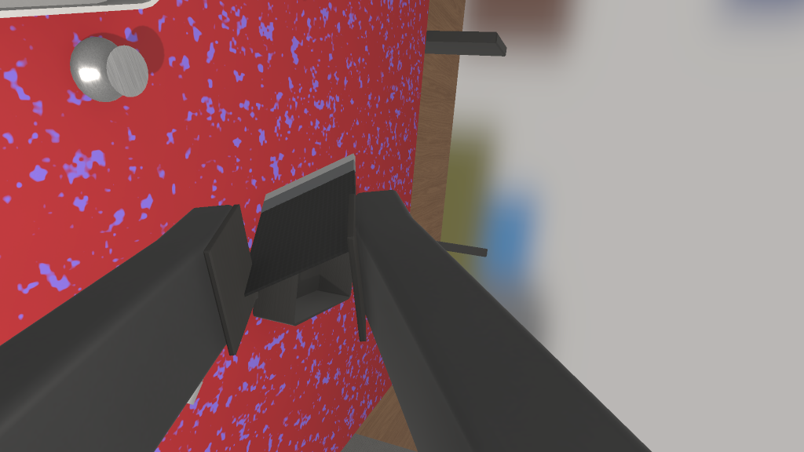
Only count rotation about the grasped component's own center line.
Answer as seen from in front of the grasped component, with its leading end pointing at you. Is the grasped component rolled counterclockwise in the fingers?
No
